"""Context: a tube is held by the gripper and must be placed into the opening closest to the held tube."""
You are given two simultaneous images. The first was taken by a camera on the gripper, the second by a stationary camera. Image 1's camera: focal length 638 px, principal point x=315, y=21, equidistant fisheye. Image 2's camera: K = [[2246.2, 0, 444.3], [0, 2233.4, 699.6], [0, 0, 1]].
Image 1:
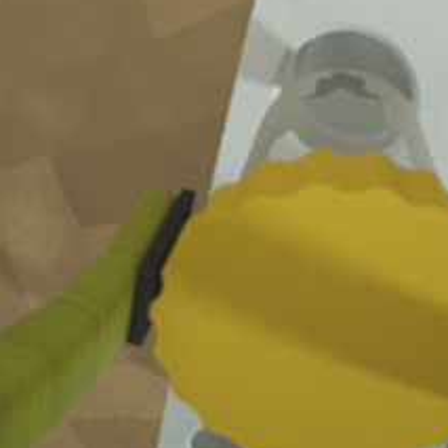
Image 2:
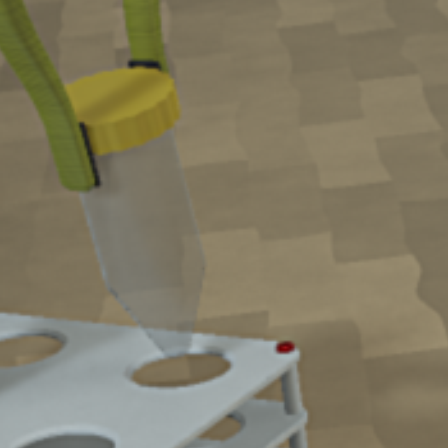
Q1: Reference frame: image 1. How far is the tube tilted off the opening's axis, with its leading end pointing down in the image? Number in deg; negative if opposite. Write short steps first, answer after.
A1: Leading end at x=341, y=105
50 mm back along its center line: x=339, y=221
If it were straight, that would be at x=278, y=204
The difference has a component of 14.3 px down in the image
At about 6.98 px/mm, that's 14.3 / 6.98 = 2.0 mm
Its rear end leans asin(2.0 / 50) = 2° that way, so its leading end points up in the image
So: -2
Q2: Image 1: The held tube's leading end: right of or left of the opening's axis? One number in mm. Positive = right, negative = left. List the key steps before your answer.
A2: Leading end at x=341, y=105, opening at x=344, y=99
Gap along the axis ≈ 4.3 mm
Pushed straight in, it lands at x=344, y=100
Its miss has a component of 0.5 px right
Scale that way ≈ 4.72 px/mm
Offset = 0.5 / 4.72 = 0.1 mm
So: +0.1
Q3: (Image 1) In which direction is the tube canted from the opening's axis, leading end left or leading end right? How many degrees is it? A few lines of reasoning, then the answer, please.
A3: Leading end at x=341, y=105
50 mm back along its center line: x=339, y=221
If it were straight, that would be at x=278, y=204
The difference has a component of 59.8 px right
At about 7.62 px/mm, that's 59.8 / 7.62 = 7.8 mm
Its rear end leans asin(7.8 / 50) = 9° that way, so its leading end points left
So: 9 degrees left
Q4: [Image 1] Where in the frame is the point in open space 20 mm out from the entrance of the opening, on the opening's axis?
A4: x=326, y=126
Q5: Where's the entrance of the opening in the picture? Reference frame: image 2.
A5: x=180, y=366
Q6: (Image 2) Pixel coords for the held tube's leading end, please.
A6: x=177, y=352
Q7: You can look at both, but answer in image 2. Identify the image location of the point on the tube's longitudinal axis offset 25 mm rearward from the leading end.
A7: x=155, y=273
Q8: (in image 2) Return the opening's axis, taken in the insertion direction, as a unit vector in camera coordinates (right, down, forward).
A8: [0.09, 0.86, 0.50]
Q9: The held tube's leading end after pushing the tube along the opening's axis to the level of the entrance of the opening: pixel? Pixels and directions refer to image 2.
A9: x=179, y=366
